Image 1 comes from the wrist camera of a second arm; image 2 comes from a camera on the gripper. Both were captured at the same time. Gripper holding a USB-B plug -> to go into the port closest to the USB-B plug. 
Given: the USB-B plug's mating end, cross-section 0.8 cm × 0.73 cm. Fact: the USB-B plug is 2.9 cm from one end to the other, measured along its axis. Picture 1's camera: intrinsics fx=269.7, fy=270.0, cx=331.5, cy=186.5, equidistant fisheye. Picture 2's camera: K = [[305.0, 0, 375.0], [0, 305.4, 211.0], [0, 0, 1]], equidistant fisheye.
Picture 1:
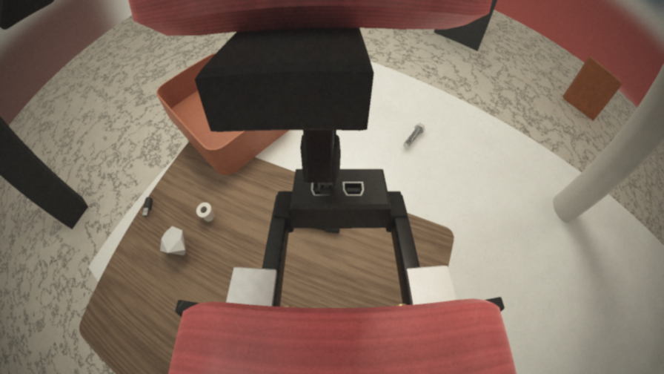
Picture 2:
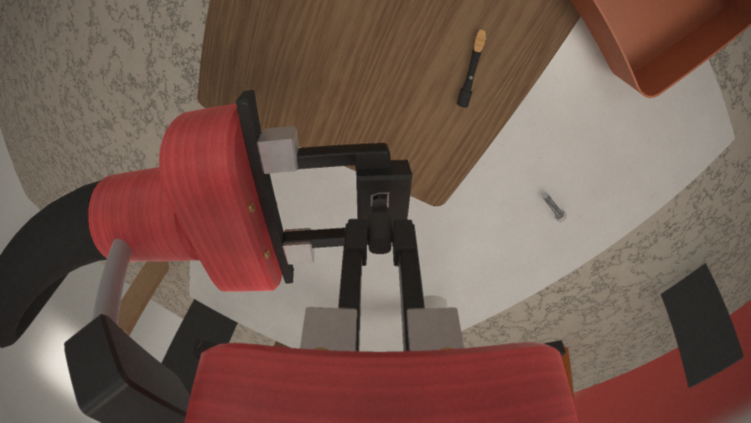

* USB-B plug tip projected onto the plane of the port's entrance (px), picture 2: (379, 203)
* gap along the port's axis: 0.5 mm
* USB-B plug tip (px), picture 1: (326, 188)
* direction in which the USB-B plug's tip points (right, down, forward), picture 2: [0.00, -0.67, 0.74]
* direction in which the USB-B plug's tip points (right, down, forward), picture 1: [-0.02, 0.65, 0.76]
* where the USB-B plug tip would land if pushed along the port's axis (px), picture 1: (326, 188)
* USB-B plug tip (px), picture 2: (379, 204)
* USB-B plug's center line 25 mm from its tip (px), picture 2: (379, 240)
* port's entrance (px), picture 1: (321, 188)
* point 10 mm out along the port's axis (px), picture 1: (321, 172)
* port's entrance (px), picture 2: (379, 200)
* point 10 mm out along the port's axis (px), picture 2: (381, 213)
